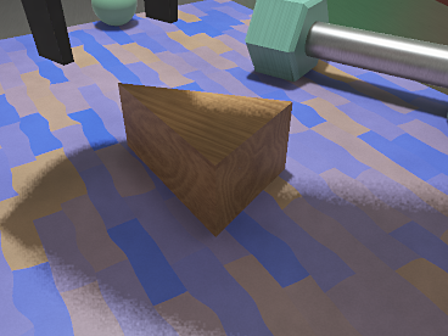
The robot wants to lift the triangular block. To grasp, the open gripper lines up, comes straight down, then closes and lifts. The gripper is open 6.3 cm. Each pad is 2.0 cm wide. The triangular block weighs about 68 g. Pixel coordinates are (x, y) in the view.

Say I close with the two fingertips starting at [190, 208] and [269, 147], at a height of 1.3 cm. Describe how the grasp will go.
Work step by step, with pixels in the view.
Way in: a finger hits the triangular block at [268, 99].
Answer: A finger hits the triangular block on the way in.
